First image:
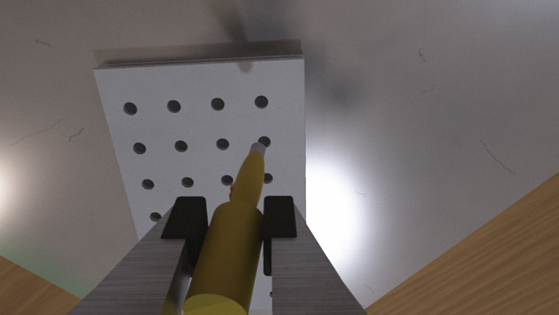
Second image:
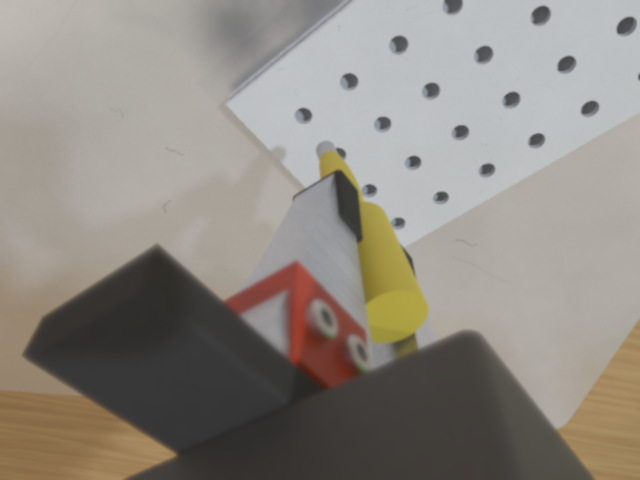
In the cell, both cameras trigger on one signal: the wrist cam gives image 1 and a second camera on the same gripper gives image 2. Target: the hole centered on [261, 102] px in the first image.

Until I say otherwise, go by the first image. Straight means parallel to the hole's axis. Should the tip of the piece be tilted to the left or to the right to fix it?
The tip should be tilted to the left.

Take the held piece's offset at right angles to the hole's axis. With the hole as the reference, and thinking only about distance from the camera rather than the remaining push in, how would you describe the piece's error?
Further from the camera than the target

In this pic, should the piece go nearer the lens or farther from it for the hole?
Nearer

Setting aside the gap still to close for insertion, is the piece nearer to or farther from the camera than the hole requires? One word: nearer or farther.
farther

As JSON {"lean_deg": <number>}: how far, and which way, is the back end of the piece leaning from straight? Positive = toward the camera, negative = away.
{"lean_deg": -9}

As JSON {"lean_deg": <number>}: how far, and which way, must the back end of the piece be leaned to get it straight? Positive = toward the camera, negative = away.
{"lean_deg": 9}

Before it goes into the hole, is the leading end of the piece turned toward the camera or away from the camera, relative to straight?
toward
